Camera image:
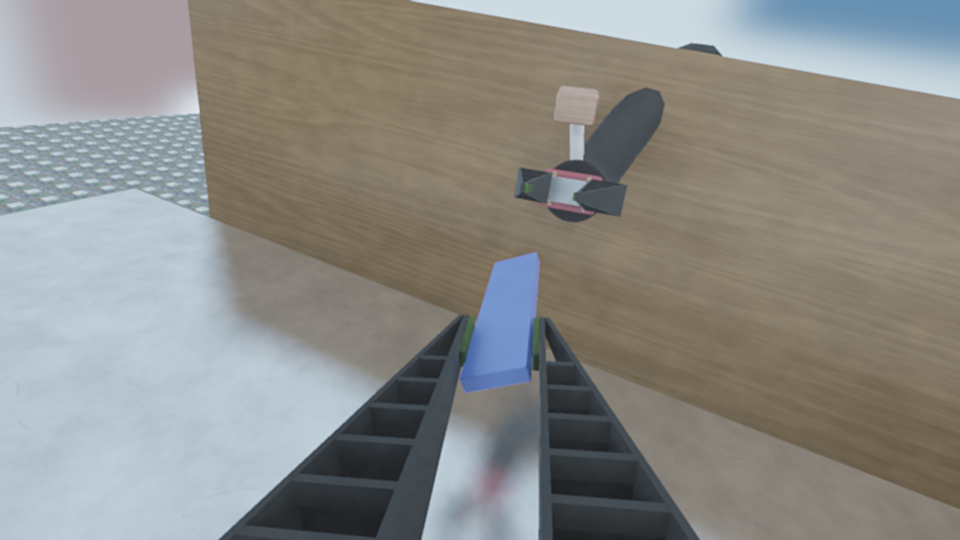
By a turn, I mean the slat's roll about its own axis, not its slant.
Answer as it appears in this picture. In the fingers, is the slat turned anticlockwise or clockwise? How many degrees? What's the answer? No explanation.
Anticlockwise, 17°

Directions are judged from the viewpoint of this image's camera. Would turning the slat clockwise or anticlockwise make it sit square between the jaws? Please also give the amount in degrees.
Clockwise, 17°
